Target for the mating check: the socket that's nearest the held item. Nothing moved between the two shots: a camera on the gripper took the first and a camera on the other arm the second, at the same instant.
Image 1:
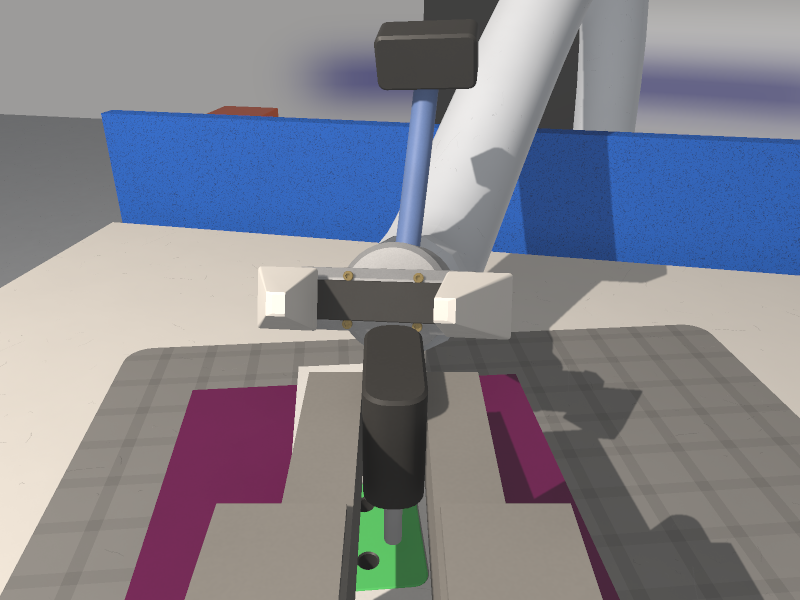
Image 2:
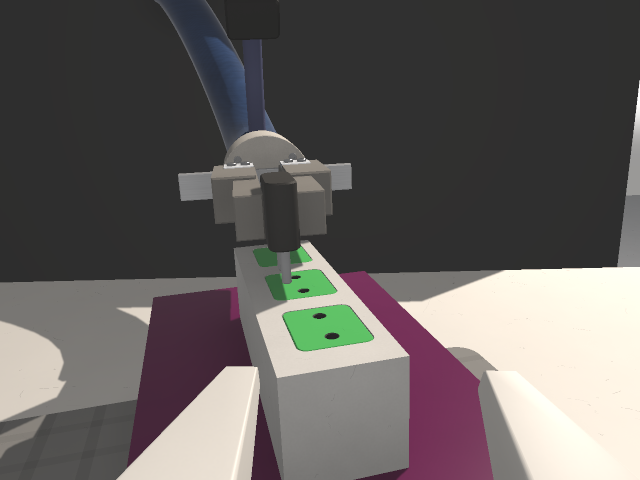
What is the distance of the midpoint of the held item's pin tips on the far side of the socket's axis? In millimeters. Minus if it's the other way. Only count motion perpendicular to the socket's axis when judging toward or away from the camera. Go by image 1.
+1.6
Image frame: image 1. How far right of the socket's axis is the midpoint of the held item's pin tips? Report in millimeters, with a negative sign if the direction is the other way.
+6.9
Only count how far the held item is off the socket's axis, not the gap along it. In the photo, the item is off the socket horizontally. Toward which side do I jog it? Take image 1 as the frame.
The left side
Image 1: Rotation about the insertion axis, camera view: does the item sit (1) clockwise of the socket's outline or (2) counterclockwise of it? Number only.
1
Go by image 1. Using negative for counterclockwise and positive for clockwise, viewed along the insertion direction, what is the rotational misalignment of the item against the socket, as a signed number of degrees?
+4.1°
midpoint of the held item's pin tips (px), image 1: (392, 511)
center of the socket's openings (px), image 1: (366, 531)
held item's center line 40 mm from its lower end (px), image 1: (393, 382)
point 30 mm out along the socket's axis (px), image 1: (363, 439)
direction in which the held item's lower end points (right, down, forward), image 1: [-0.01, 0.90, 0.45]
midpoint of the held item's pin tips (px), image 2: (284, 275)
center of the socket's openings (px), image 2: (299, 283)
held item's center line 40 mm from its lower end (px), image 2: (278, 191)
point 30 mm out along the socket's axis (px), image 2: (295, 222)
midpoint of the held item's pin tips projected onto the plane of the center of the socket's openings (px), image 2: (285, 286)
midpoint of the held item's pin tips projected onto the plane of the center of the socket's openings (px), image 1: (392, 525)
